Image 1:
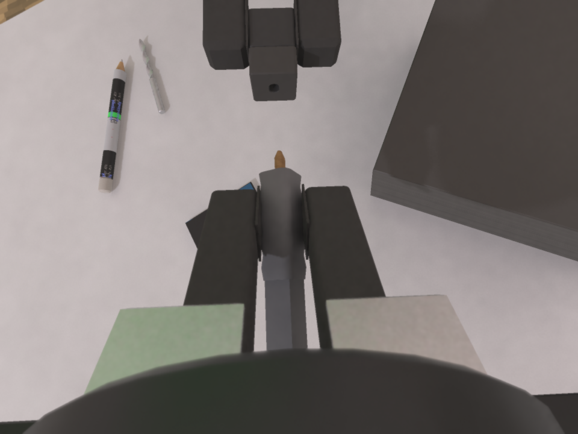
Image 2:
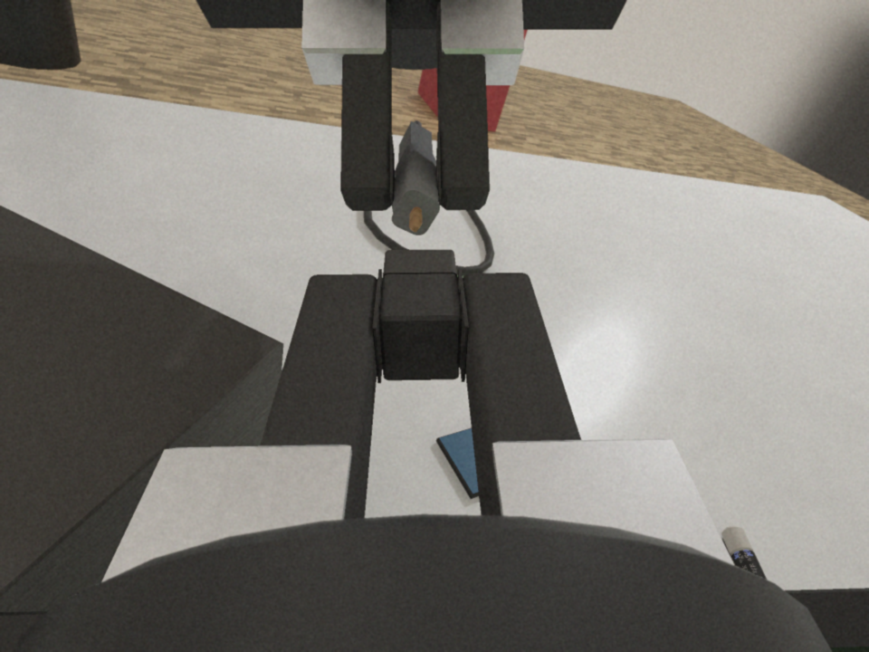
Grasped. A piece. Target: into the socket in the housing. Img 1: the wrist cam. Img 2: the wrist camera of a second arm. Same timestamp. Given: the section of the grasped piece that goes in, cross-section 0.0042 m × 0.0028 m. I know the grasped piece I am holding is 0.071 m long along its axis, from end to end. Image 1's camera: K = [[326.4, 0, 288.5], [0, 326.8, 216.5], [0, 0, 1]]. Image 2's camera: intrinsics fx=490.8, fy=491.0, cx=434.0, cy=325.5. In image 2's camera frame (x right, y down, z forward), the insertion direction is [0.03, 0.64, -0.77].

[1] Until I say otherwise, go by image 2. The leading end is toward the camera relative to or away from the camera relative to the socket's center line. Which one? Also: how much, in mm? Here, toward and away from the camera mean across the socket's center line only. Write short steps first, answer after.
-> Image 2: leading end at (415,229), socket at (420,280)
Image 1: leading end at (279,151), socket at (274,88)
Let g be the gap along the axis, d the offset away from image 2's camera, and s the offset to the right in image 2
s ≈ -1.0 mm
In image 2 it looks 13.3 mm out along the axis: 0.56 g - 0.83 d - 0.01 s = 13.3
In image 1 it looks 18.9 mm out along the axis: 0.85 g + 0.53 d + 0.01 s = 18.9
Solving: g = 22.7 mm, d = -0.7 mm
Final answer: toward, 0.7 mm
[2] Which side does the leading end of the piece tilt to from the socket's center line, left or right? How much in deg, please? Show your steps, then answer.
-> Leading end at (415,229)
50 mm back along its center line: (415,151)
If it were straight, that would be at (415,158)
The difference has a component of 0.4 px left
At about 2.95 px/mm, that's 0.4 / 2.95 = 0.1 mm
Its rear end leans asin(0.1 / 50) = 0° that way
Final answer: 0°
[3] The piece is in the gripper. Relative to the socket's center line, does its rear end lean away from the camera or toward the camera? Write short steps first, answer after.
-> Leading end at (415,229)
50 mm back along its center line: (415,151)
If it were straight, that would be at (415,158)
The difference has a component of 6.7 px toward the camera
At about 2.93 px/mm, that's 6.7 / 2.93 = 2.3 mm
Its rear end leans asin(2.3 / 50) = 3° that way, so its leading end points away from the camera
Final answer: toward
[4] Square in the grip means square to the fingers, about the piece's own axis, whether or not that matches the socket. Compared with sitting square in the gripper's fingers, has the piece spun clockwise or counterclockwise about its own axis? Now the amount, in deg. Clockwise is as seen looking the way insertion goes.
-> counterclockwise, 29°
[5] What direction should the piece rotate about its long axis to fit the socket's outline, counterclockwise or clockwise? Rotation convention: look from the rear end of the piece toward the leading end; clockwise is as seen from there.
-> clockwise
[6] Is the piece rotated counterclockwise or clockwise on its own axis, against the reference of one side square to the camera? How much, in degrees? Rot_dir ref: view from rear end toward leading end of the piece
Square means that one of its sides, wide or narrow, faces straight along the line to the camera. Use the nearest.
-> counterclockwise, 28°
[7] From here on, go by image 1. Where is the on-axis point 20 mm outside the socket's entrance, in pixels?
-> (276,144)
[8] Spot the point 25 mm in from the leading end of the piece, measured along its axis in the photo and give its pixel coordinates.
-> (282,227)
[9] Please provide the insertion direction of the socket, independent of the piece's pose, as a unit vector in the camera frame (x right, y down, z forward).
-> [-0.04, -0.98, 0.18]
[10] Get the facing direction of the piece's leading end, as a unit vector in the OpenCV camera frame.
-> [-0.04, -0.97, 0.22]
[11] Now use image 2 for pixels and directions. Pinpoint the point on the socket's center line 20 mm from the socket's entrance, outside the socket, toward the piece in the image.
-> (419,236)
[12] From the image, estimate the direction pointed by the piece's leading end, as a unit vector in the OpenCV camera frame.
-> [0.03, 0.67, -0.74]
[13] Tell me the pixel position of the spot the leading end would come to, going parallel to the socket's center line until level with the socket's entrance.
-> (415,278)
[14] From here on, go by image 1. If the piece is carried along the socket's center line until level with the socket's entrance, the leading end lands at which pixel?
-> (277,87)
